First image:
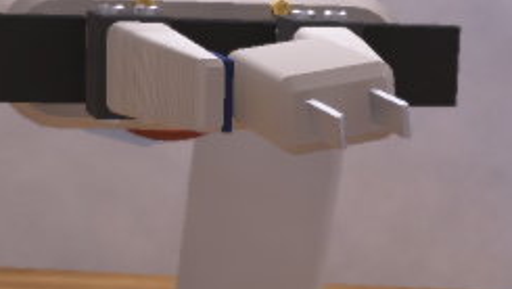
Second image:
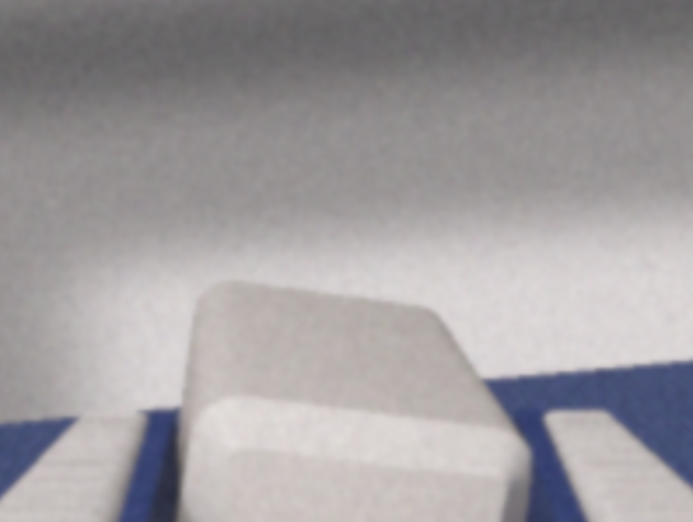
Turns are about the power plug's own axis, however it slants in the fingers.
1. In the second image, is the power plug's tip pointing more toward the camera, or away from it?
Away
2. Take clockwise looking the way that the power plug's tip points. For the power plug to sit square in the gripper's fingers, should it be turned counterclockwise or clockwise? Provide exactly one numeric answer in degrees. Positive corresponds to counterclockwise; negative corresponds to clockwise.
9
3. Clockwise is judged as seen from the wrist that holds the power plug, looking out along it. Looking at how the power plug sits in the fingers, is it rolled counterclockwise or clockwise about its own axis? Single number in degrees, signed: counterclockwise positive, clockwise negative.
-9
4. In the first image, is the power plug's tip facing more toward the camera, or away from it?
Toward
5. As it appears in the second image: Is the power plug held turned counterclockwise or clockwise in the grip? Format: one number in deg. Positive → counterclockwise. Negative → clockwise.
-9
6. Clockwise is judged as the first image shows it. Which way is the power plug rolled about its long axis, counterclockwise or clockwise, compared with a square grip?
Counterclockwise
